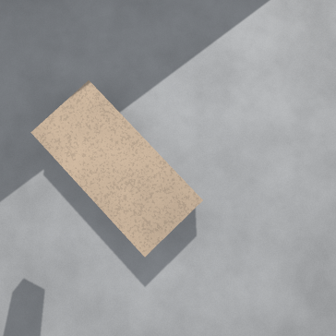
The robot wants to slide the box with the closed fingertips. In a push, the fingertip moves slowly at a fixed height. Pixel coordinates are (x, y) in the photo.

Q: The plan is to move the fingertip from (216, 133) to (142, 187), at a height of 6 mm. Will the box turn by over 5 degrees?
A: Yes.
